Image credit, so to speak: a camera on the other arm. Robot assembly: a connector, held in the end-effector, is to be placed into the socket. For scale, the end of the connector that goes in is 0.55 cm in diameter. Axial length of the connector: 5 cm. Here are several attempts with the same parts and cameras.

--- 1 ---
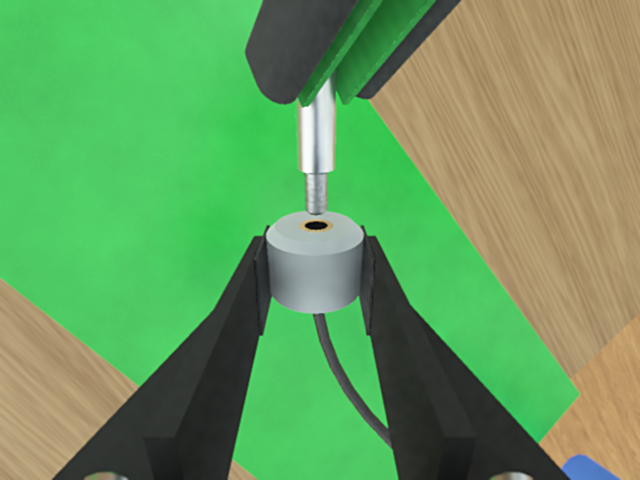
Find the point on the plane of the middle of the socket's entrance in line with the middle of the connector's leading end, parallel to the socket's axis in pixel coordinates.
(316, 225)

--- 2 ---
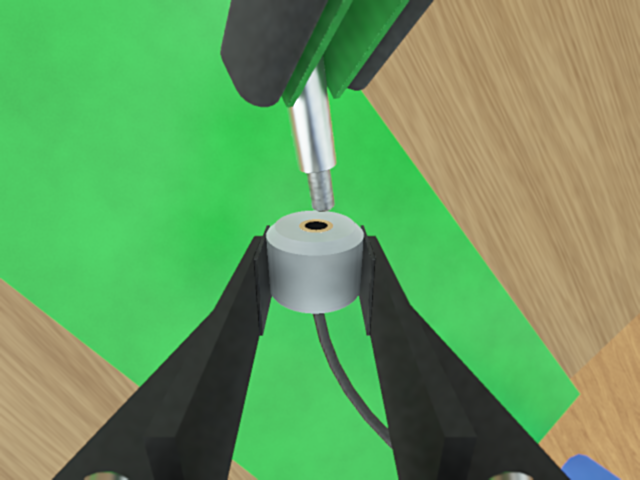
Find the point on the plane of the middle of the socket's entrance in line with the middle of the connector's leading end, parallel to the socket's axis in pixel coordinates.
(323, 227)

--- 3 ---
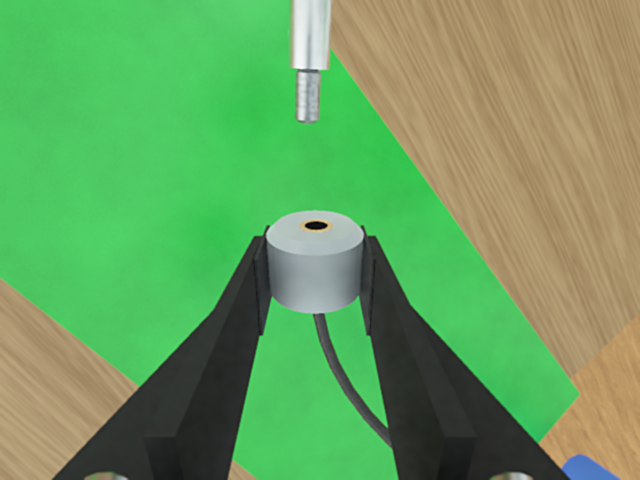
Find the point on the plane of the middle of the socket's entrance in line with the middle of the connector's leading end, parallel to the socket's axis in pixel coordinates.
(308, 221)

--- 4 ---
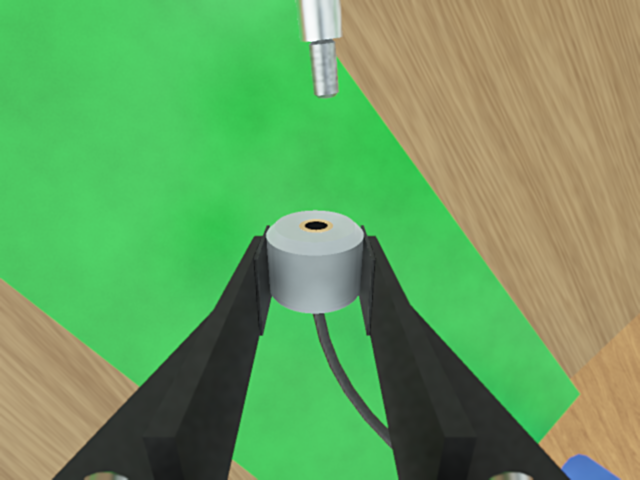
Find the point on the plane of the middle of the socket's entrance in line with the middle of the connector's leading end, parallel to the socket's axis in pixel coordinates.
(325, 222)

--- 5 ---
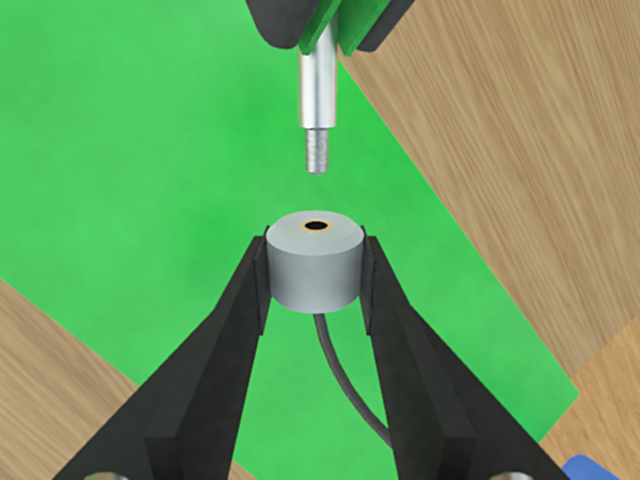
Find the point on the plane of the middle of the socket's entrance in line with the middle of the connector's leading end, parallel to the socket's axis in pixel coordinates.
(316, 221)

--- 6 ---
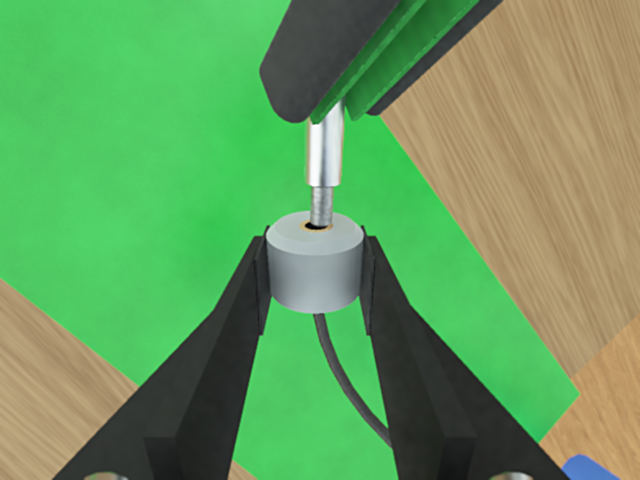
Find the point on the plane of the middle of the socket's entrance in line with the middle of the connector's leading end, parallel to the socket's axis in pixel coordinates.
(320, 225)
